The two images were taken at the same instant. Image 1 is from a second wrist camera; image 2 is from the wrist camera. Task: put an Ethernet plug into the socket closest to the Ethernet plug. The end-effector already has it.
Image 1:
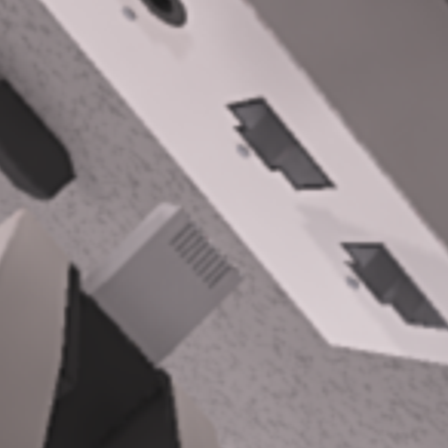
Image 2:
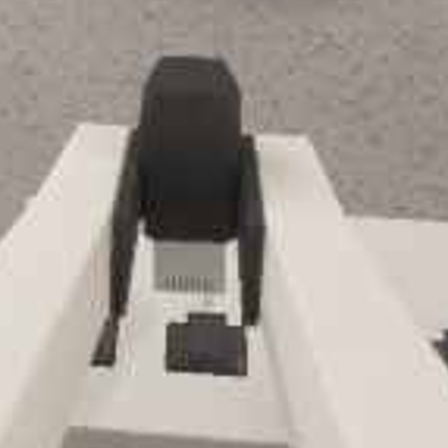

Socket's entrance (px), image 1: (280, 145)
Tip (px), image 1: (204, 238)
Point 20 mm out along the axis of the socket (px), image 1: (165, 262)
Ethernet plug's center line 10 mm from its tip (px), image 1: (144, 297)
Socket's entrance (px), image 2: (206, 348)
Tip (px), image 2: (189, 277)
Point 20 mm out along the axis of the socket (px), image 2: (211, 288)
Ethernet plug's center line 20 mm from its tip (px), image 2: (190, 191)
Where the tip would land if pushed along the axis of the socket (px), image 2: (187, 314)
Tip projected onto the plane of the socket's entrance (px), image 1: (271, 169)
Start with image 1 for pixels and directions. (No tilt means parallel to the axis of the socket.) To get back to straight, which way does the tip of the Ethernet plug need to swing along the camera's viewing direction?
Away from the camera
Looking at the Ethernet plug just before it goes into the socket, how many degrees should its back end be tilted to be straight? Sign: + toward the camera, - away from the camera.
+9°
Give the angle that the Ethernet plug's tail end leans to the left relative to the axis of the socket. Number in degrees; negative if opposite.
1
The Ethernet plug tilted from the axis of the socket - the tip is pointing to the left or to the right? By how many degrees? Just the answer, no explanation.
1° right
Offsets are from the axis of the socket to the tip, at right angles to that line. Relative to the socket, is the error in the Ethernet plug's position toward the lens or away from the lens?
Away from the lens
